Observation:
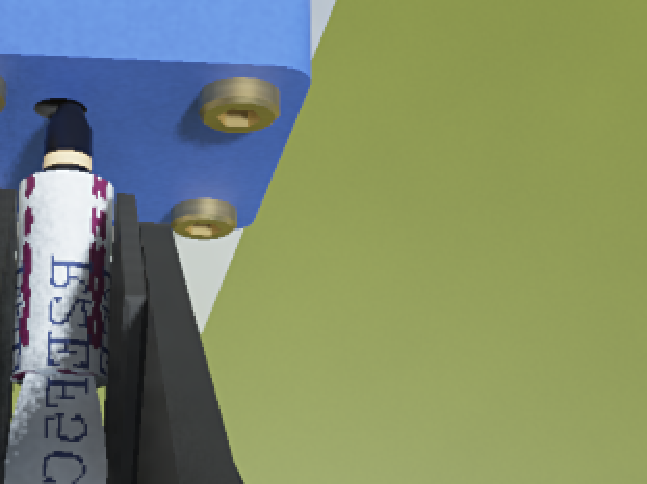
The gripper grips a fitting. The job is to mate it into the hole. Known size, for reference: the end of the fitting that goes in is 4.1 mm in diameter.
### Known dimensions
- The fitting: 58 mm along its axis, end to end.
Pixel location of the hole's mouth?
(60, 109)
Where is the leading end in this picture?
(69, 107)
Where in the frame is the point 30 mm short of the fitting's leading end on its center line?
(56, 454)
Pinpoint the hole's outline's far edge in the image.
(60, 120)
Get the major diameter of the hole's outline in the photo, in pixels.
50 px
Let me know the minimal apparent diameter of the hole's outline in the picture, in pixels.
22 px
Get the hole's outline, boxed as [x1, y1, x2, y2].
[35, 98, 85, 120]
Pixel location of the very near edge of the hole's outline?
(60, 98)
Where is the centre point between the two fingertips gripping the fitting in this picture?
(62, 307)
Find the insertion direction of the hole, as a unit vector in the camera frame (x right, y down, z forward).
[0.03, -0.97, 0.22]
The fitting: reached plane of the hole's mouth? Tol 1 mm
Yes
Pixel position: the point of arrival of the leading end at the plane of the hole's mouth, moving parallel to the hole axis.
(69, 104)
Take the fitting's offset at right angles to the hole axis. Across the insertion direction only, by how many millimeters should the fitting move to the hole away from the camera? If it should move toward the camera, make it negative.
+1.1 mm
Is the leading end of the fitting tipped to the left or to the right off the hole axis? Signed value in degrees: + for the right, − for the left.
0
